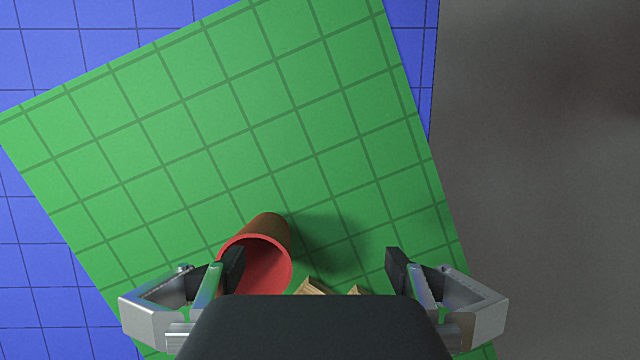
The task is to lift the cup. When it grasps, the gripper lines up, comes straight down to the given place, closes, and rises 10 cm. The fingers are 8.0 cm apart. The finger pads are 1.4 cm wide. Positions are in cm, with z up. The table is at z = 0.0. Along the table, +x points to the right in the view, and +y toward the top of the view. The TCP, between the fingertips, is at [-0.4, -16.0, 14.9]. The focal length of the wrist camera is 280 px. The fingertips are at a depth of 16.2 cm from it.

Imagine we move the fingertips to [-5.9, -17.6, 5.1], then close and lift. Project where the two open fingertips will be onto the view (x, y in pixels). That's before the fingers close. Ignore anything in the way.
[213, 220] and [300, 221]

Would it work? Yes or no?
No

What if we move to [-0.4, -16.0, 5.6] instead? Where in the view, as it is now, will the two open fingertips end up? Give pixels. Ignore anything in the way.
[271, 206] and [360, 206]

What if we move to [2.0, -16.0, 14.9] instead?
[288, 256] and [426, 257]

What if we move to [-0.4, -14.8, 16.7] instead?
[235, 251] and [394, 252]

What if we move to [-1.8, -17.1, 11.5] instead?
[237, 247] and [352, 248]

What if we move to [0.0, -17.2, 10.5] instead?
[266, 241] and [375, 242]

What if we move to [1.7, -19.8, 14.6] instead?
[284, 310] and [414, 310]

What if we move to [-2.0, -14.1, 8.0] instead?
[245, 192] and [345, 193]
